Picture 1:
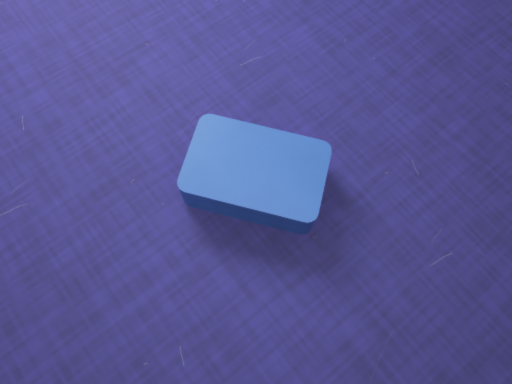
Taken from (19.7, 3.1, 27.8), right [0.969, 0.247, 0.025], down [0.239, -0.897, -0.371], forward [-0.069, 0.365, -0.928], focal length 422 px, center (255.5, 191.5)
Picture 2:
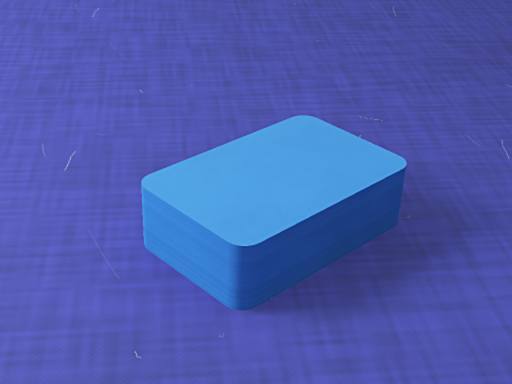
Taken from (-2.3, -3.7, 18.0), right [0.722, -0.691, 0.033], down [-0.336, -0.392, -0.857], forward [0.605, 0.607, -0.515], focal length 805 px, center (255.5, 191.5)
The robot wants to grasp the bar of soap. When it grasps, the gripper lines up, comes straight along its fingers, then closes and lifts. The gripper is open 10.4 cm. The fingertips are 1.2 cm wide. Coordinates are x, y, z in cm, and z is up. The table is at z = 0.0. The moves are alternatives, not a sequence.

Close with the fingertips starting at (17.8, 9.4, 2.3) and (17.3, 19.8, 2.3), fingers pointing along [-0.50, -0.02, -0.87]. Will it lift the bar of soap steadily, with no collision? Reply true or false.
true

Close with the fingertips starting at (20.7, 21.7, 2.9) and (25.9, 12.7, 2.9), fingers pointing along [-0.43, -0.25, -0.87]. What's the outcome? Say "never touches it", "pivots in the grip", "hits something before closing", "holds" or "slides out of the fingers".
never touches it

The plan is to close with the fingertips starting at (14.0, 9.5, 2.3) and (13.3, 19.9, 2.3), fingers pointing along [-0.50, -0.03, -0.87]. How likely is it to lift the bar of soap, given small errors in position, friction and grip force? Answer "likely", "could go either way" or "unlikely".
likely
